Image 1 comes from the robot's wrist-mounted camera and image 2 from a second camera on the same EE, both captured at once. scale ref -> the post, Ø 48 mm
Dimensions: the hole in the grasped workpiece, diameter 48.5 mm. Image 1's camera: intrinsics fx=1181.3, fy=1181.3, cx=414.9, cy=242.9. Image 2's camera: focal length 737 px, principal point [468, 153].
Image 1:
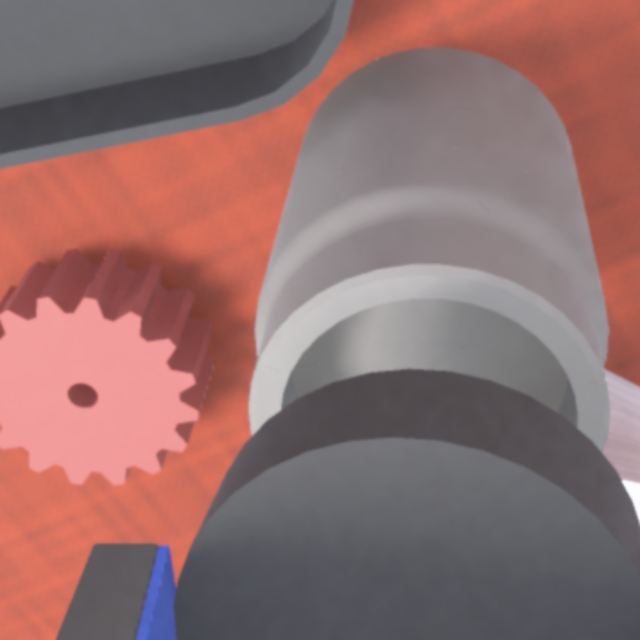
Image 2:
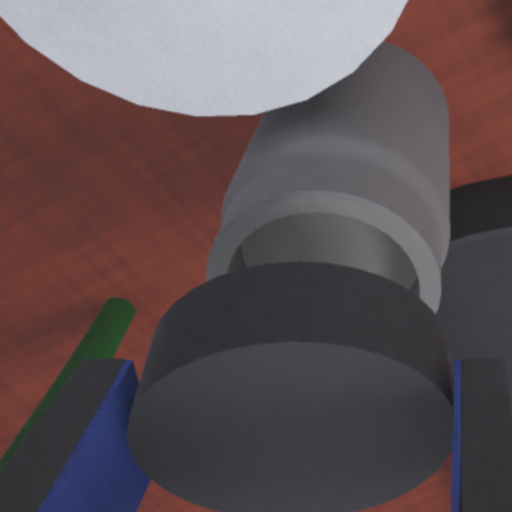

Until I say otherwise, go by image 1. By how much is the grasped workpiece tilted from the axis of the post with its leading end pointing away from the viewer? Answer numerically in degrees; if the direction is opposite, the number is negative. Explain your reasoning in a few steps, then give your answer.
If it were straight, the grasped workpiece would be seen about 44° from end-on
It's seen about 36° from end-on
Its tail end leans 44 - 36 = 8° toward the viewer, so its leading end points away from the viewer
Answer: 8
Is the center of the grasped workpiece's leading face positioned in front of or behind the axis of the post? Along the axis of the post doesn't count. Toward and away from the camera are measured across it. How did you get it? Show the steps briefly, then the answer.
Image 1: leading end at [424, 565], post at [428, 425]
Image 2: leading end at [304, 361], post at [324, 291]
Let g be the gap along the axis, d the offset away from image 1's camera, and s the offset to the right in image 1
s ≈ 0.0 mm
In image 1 it looks 16.2 mm out along the axis: 0.61 g + 0.79 d = 16.2
In image 2 it looks 12.4 mm out along the axis: 0.66 g - 0.73 d + 0.18 s = 12.4
Solving: g = 22.4 mm, d = 3.2 mm
Answer: behind
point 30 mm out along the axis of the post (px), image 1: [423, 592]
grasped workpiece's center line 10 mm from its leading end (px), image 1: [416, 620]
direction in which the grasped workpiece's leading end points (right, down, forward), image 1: [0.10, -0.34, 0.93]
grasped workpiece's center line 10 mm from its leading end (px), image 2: [300, 411]
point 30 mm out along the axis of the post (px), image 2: [299, 408]
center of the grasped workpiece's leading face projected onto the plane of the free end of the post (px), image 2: [322, 278]
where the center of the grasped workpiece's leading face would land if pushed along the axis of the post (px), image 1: [428, 445]
